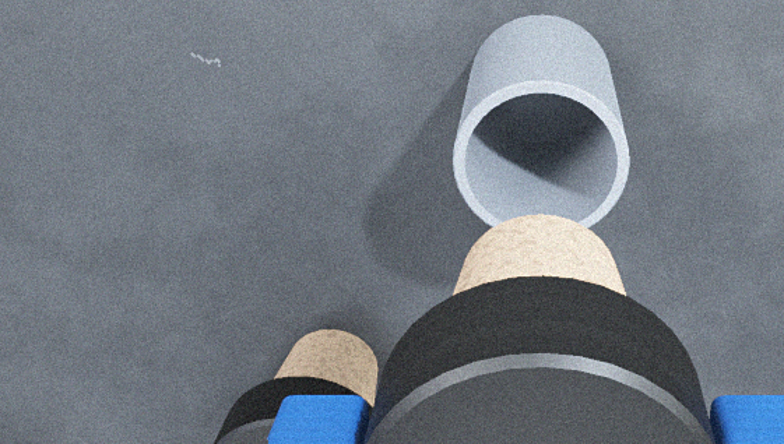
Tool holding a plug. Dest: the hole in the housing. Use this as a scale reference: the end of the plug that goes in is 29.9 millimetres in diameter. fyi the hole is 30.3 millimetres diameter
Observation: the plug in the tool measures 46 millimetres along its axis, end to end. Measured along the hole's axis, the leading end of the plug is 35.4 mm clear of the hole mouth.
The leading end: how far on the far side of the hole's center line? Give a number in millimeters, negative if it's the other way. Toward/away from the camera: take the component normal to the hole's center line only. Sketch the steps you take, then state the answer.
Leading end at (539, 283), hole at (541, 164)
Gap along the axis ≈ 35.4 mm
Pushed straight in, it lands at (539, 185)
Its miss has a component of 20.9 px to the far side
Scale that way ≈ 4.54 px/mm
Offset = 20.9 / 4.54 = 4.6 mm
Final answer: 4.6
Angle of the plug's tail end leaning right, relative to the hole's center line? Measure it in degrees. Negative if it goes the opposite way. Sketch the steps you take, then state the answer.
Leading end at (539, 283)
30 mm back along its center line: (539, 413)
If it were straight, that would be at (539, 412)
The difference has a component of 0.0 px left
At about 7.75 px/mm, that's 0.0 / 7.75 = 0.0 mm
Its tail end leans asin(0.0 / 30) = 0° that way
Final answer: 0
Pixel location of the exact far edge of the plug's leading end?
(539, 348)
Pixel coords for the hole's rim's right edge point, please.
(617, 164)
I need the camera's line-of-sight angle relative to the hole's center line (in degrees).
25
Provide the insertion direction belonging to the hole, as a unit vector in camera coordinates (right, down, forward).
[0.00, -0.37, 0.93]
